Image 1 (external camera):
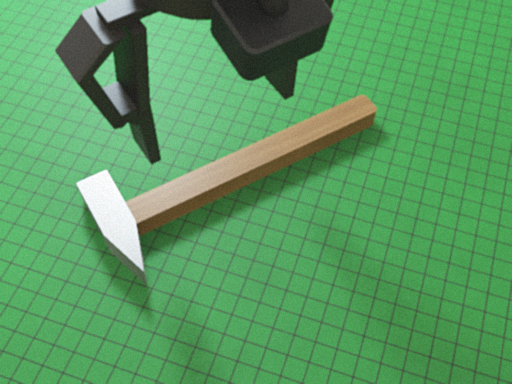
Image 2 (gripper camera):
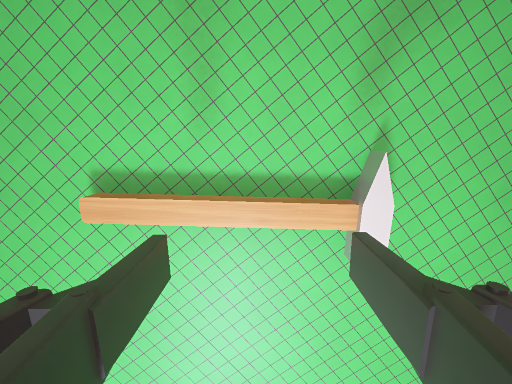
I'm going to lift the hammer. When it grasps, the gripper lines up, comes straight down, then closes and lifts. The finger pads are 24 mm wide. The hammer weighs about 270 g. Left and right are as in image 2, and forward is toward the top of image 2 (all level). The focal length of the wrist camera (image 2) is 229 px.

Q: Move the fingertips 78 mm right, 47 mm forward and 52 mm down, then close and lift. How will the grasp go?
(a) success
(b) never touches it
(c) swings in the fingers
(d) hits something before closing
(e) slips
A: a

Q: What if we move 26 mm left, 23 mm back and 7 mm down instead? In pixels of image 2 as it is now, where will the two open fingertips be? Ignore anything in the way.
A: (130, 289) and (293, 287)

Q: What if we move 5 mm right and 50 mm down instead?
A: (203, 223) and (330, 221)
